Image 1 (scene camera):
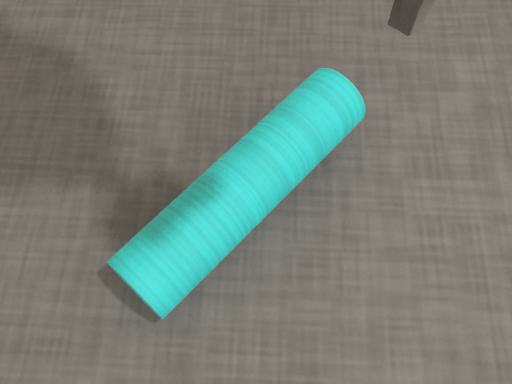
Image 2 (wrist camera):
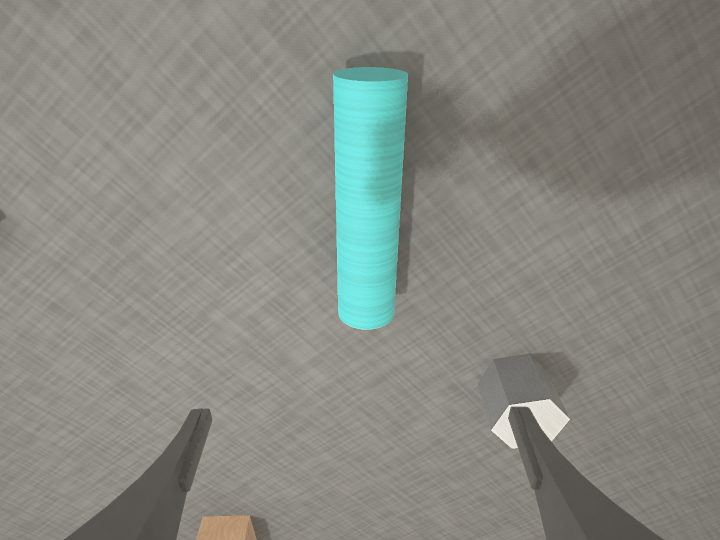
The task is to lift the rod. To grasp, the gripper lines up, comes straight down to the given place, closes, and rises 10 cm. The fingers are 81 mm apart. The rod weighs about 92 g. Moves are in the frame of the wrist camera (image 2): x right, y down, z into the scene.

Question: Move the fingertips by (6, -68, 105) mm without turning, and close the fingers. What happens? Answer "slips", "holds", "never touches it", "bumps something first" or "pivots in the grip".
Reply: holds

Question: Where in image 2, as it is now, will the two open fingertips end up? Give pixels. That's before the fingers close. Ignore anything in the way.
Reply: (289, 210) and (454, 209)

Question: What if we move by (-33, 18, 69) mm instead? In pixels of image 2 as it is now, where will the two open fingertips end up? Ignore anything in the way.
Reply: (184, 406) and (379, 404)

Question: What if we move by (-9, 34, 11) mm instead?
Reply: (193, 518) and (468, 516)

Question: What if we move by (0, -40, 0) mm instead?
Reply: (211, 265) and (508, 263)

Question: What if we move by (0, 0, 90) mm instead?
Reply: (272, 354) and (447, 353)
